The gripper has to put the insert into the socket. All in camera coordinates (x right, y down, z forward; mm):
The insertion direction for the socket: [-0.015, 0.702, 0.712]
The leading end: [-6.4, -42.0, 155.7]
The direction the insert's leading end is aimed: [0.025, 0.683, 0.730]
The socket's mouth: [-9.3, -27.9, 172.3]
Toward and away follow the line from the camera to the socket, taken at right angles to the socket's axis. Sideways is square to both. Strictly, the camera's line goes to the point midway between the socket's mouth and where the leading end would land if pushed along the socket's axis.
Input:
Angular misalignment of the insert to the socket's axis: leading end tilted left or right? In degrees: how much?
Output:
2° right
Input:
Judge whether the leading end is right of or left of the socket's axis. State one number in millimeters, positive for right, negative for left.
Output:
+2
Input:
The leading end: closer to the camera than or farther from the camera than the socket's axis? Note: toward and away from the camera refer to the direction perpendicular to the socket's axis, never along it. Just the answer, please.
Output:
closer
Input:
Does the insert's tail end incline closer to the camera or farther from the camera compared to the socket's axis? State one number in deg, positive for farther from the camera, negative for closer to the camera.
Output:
-1
